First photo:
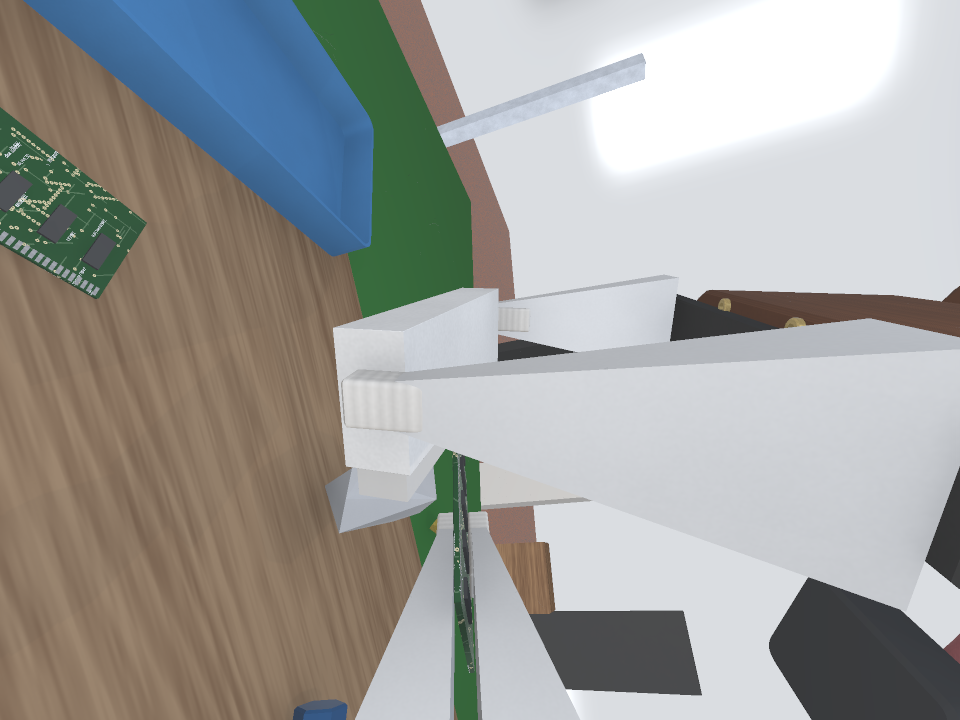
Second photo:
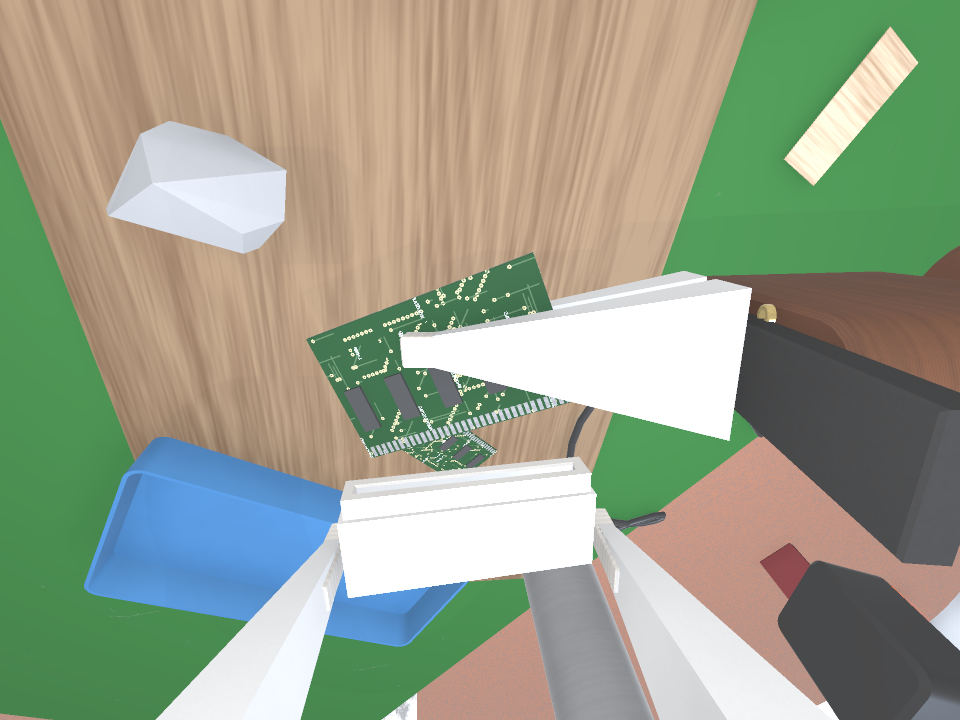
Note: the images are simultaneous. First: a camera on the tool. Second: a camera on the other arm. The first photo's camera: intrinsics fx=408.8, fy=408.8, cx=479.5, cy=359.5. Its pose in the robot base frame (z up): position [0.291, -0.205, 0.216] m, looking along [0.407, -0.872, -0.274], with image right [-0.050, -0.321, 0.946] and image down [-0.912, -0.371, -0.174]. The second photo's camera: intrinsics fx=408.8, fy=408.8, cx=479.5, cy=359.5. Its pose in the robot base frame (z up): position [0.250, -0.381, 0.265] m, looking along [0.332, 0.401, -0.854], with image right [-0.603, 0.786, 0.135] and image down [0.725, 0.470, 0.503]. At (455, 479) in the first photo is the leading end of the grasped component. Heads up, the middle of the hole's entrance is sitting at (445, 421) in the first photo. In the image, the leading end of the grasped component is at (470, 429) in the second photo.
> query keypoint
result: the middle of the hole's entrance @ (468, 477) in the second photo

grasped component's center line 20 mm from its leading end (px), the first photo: (461, 519)
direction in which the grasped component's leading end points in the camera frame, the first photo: [-0.07, -0.82, -0.57]
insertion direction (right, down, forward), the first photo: [0.00, -0.97, -0.26]
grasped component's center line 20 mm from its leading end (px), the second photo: (444, 372)
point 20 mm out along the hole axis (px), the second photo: (466, 420)
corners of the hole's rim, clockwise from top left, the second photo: (356, 486), (572, 463), (576, 468), (354, 492)
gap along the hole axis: 18.3 mm
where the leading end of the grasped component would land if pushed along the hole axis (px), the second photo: (472, 481)
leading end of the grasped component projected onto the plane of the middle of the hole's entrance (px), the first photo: (454, 423)

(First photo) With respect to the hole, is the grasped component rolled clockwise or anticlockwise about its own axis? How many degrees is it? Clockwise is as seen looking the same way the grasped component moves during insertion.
17 degrees clockwise

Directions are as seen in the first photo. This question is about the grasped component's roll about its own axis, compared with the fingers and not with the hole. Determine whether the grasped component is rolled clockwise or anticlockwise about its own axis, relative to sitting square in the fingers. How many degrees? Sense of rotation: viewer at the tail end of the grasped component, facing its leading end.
1 degree clockwise

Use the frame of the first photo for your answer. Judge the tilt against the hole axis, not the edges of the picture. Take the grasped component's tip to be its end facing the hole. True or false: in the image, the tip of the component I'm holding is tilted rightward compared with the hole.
False

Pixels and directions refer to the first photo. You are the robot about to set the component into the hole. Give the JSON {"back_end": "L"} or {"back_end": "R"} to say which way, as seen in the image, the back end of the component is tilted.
{"back_end": "R"}

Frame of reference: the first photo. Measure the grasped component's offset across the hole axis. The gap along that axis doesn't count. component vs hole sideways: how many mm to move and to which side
2.5 mm, left

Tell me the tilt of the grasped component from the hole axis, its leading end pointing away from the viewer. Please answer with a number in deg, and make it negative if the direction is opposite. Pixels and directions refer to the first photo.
-19

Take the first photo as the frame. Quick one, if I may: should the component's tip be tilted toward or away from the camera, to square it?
Away

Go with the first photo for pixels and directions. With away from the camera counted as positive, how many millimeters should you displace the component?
1.7 mm
